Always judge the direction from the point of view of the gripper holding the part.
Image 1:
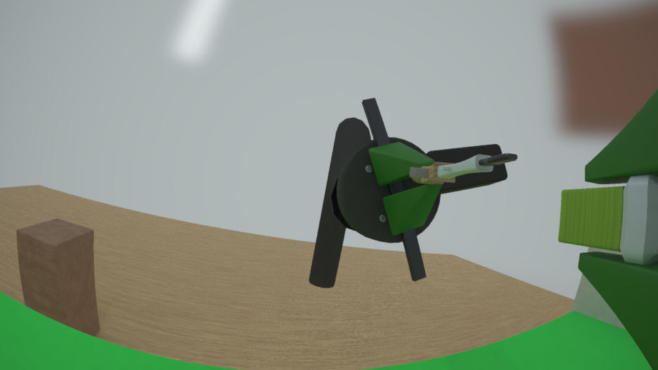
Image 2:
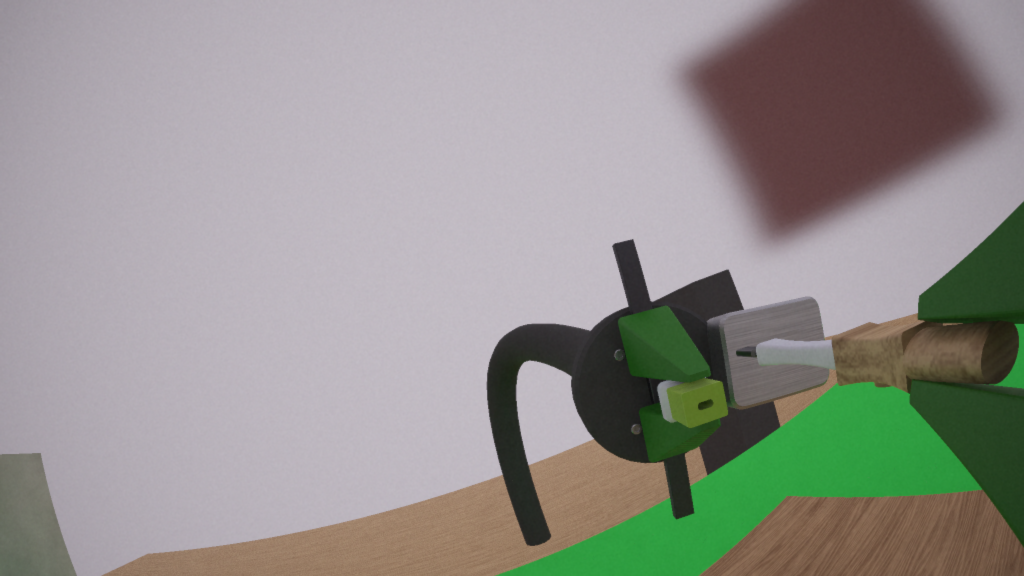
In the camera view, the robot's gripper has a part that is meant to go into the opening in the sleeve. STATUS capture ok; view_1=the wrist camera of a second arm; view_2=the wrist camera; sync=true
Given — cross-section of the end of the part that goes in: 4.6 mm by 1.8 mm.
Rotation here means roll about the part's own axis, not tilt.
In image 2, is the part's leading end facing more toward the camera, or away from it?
Away

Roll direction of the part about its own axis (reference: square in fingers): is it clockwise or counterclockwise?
Counterclockwise
